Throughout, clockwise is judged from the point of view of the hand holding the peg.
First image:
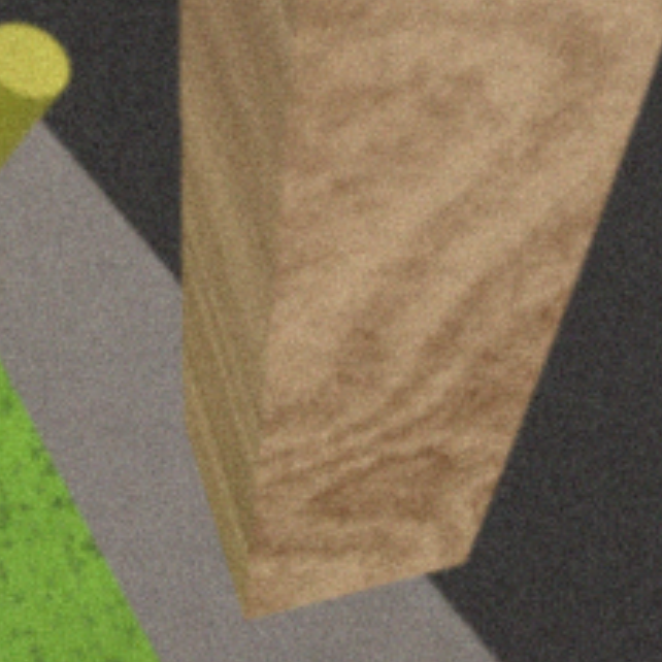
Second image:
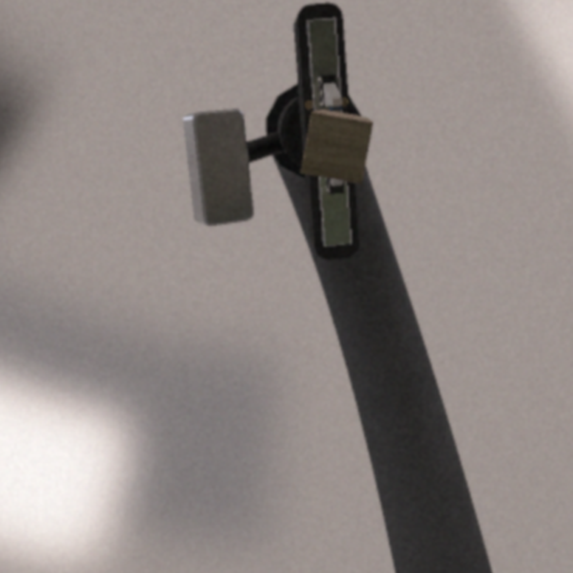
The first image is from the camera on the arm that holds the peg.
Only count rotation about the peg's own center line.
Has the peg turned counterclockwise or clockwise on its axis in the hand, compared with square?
Counterclockwise
